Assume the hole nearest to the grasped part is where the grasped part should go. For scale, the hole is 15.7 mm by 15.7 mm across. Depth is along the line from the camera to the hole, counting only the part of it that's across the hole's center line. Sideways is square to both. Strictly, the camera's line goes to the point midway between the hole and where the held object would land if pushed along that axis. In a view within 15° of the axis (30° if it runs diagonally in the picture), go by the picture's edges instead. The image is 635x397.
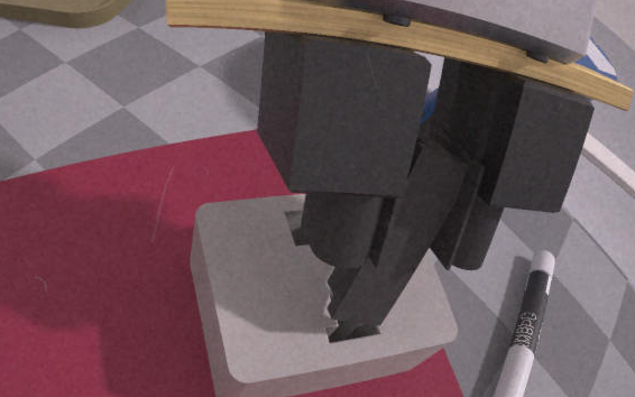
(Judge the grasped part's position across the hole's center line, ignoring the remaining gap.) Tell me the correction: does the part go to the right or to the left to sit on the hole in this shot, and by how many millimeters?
To the right, 1.7 millimeters
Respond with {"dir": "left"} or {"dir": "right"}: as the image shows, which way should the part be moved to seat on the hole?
{"dir": "right"}
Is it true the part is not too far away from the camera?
Yes
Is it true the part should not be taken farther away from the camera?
No
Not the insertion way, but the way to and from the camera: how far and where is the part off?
2.4 mm too close to the camera
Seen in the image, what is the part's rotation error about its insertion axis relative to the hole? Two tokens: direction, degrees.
clockwise 8
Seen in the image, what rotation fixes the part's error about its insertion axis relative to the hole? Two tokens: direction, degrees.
anticlockwise 8
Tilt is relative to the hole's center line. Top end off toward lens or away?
away
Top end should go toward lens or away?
toward
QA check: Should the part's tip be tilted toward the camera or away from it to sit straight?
The tip should be tilted 26° away from the camera.
